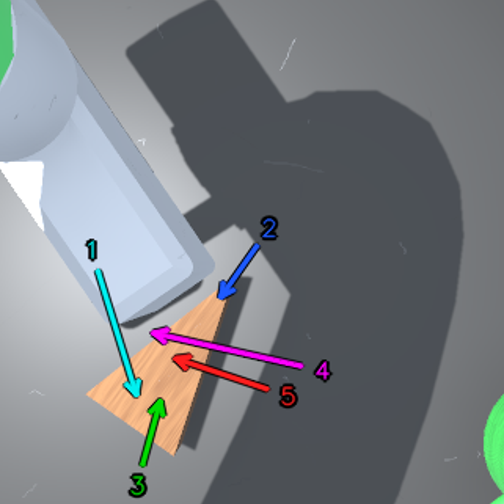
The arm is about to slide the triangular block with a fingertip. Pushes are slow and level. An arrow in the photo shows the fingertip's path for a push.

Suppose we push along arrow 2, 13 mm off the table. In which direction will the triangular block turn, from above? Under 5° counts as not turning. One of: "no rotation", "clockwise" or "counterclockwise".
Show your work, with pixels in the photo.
The push goes from (256, 245) to (221, 296).
In the photo, it goes mostly down.
The center of mass is at (168, 371).
The push's line passes through the center of mass.
Pushing down, through the center of mass, slides it with almost no turn.
Answer: no rotation
